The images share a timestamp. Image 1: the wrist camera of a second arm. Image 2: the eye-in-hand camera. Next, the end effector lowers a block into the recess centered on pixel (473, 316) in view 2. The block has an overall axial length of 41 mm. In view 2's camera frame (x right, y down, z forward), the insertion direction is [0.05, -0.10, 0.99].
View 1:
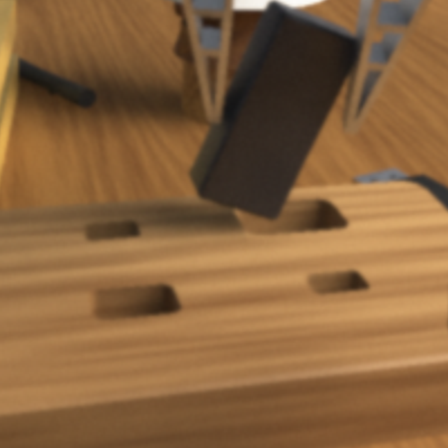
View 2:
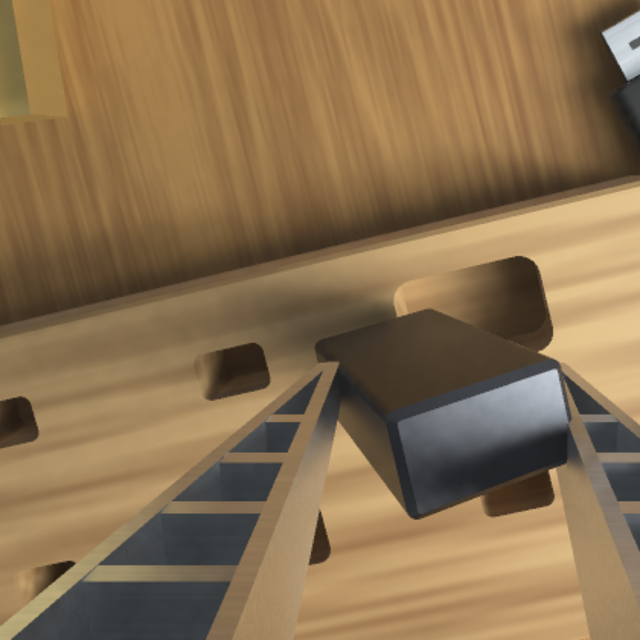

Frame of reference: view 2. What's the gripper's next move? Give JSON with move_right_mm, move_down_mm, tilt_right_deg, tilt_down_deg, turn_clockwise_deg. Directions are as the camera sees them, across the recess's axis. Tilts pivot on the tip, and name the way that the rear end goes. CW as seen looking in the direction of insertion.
{"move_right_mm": 13.1, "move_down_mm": -5.1, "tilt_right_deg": -22, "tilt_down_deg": 4, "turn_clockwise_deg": -1}
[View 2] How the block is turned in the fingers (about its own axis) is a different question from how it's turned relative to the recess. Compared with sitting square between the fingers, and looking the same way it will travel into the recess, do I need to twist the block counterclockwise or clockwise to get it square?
clockwise
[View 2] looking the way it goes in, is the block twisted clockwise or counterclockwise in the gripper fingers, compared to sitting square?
counterclockwise
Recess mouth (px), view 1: (290,216)
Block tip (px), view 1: (231,199)
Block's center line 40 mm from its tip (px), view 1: (315,23)
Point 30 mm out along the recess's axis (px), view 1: (300,82)
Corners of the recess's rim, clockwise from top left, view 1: (230,205), (328,197), (353,228), (249,236)
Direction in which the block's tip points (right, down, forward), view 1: [-0.41, 0.87, 0.27]
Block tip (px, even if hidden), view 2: (382,358)
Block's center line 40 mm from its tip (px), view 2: (486,437)
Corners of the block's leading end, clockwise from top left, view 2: (319,345), (428,312), (442,371), (334,405)
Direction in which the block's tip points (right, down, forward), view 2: [-0.32, -0.03, 0.95]
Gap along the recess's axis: 5.9 mm
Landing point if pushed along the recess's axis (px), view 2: (387,348)
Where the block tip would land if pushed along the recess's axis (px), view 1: (229,225)
